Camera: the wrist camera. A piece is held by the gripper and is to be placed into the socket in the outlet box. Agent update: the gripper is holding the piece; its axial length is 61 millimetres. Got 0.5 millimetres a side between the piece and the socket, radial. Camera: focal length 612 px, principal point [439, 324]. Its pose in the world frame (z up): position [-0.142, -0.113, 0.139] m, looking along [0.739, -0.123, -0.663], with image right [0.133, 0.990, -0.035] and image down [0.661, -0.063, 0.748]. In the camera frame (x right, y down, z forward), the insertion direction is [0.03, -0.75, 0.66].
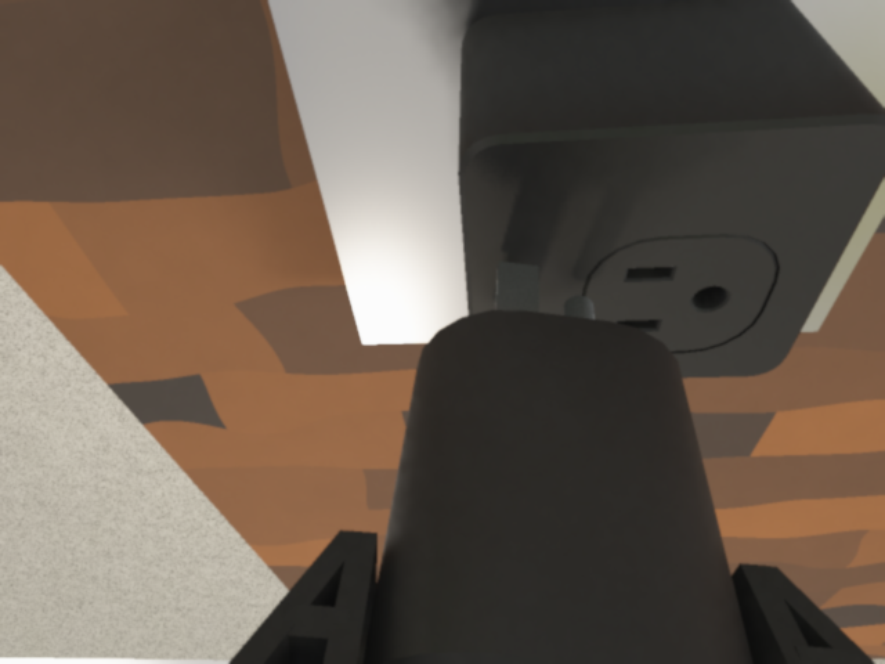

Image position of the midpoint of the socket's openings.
[674, 300]
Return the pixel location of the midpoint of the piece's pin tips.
[542, 300]
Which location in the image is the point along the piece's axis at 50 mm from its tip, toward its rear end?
[550, 605]
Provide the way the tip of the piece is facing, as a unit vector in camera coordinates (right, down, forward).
[0.11, -0.67, 0.73]
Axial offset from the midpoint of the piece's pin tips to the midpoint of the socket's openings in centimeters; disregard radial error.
0.2 cm
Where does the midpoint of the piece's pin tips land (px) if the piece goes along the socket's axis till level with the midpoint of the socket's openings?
[541, 289]
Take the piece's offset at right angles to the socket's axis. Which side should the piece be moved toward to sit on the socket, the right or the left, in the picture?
right
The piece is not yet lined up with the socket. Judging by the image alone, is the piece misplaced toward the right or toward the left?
Toward the left
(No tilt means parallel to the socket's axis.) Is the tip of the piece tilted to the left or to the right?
The tip is tilted to the right.
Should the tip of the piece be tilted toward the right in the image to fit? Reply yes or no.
no
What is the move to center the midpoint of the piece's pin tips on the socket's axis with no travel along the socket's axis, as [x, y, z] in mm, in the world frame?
[4.9, 22.2, 0.0]
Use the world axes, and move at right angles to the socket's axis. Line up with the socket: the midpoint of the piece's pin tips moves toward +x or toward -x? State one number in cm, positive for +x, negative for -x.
0.5
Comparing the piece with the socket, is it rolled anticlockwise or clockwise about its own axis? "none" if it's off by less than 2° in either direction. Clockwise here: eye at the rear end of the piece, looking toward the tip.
Clockwise
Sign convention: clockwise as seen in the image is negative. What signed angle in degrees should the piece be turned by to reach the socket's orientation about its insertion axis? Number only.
8
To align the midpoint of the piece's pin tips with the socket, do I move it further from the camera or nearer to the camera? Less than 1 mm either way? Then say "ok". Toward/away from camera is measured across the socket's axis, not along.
Further
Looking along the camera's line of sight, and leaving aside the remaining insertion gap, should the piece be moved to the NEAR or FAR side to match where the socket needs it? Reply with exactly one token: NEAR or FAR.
FAR
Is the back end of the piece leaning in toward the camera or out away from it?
toward
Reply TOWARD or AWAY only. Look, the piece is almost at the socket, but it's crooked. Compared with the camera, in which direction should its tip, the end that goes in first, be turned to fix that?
TOWARD
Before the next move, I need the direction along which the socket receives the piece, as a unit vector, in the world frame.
[0.00, 0.00, -1.00]
